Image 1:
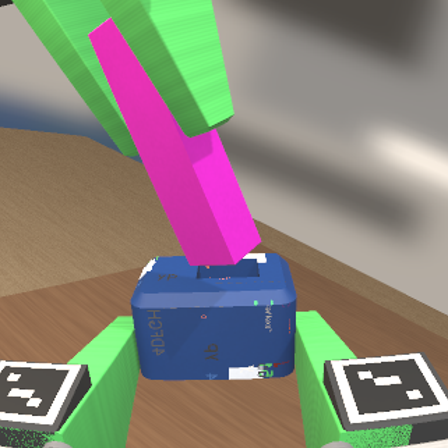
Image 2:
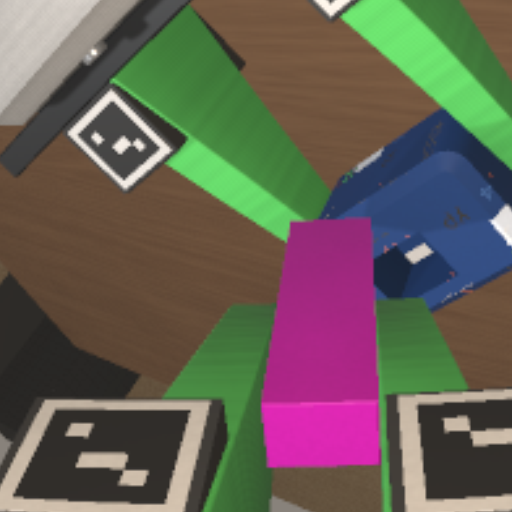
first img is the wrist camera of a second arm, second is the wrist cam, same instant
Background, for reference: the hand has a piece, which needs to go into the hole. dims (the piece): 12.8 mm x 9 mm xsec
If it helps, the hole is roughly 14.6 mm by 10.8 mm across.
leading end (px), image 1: (225, 254)
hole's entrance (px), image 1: (227, 268)
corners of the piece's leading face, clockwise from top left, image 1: (190, 266), (217, 245), (262, 242), (235, 265)
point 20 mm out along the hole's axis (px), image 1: (224, 187)
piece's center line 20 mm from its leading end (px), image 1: (186, 164)
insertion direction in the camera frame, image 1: [0.04, 0.95, 0.31]
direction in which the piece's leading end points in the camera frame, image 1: [0.38, 0.89, 0.27]
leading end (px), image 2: (332, 244)
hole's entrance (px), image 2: (408, 271)
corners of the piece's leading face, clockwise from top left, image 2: (290, 220), (370, 217), (372, 267), (294, 270)
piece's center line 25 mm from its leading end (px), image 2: (328, 321)
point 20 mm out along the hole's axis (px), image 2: (380, 348)
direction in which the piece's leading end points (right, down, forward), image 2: [0.04, -0.32, 0.95]
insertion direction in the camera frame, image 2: [0.30, -0.50, 0.81]
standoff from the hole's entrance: 10 mm
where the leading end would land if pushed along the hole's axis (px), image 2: (348, 209)
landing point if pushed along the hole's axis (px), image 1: (227, 298)
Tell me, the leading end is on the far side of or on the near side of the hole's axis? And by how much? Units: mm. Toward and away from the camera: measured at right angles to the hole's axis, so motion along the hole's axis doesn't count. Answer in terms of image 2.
8 mm to the near side
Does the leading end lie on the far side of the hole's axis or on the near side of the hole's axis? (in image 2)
near side
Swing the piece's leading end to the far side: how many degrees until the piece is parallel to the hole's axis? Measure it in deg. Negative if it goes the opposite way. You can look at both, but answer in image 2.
-17
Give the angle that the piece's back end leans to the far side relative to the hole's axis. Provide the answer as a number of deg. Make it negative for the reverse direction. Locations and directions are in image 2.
-17
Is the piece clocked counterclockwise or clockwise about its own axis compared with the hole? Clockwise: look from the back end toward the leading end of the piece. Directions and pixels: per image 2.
clockwise
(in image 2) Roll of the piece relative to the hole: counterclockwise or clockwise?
clockwise
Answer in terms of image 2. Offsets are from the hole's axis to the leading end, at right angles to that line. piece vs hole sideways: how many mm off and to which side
14 mm, left
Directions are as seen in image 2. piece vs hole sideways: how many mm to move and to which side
14 mm, right
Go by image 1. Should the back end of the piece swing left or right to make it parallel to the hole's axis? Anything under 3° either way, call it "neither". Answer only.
right
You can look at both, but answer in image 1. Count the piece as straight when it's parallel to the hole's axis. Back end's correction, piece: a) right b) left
a
